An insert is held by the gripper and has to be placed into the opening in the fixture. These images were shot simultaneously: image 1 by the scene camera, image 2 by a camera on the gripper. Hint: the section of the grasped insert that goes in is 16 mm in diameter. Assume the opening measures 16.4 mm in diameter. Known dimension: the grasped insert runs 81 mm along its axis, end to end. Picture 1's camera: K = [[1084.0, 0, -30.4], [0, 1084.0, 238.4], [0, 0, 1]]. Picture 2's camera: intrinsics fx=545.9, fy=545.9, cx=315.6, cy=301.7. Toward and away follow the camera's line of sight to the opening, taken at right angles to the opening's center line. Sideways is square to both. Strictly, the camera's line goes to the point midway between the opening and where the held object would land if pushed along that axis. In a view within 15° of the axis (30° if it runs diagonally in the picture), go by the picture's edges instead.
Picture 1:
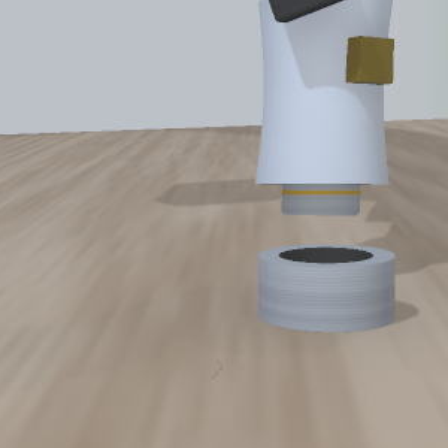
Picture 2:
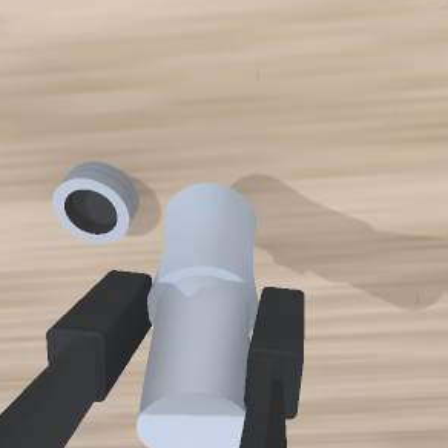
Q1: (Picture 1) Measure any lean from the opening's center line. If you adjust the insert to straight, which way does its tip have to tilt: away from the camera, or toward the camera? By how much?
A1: Away from the camera, 7 degrees
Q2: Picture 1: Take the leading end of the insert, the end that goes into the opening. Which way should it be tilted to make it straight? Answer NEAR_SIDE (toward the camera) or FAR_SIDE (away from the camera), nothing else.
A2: FAR_SIDE
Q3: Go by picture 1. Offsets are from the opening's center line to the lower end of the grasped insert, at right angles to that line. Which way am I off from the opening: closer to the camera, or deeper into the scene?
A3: Deeper into the scene.
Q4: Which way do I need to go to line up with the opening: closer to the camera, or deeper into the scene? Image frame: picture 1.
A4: Closer to the camera.
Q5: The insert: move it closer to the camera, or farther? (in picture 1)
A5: Closer
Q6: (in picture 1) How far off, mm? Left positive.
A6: 1.0 mm
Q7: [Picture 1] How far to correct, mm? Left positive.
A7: -1.0 mm
